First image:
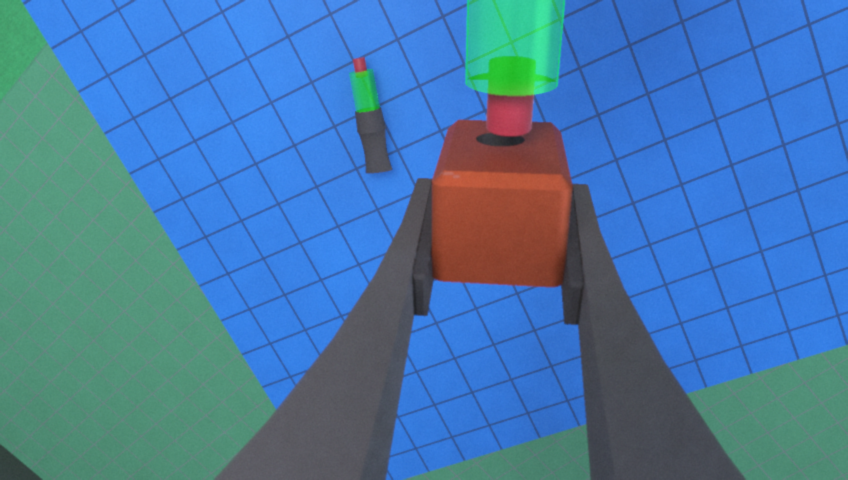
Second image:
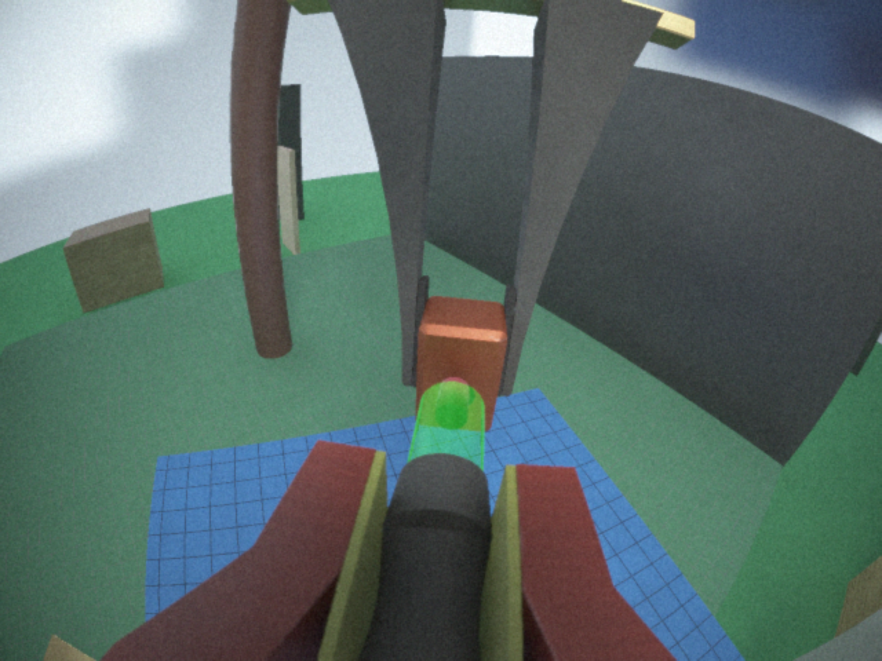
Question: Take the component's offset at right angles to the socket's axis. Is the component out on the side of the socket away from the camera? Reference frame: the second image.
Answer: No

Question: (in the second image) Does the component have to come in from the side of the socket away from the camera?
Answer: No

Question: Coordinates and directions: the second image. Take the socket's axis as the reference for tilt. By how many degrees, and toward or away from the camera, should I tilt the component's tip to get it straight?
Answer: 2 degrees, toward the camera.

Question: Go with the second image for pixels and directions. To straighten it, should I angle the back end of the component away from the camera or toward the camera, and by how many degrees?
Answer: Away from the camera, 2 degrees

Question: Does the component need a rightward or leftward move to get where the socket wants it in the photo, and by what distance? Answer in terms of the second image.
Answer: Rightward, 1.1 mm
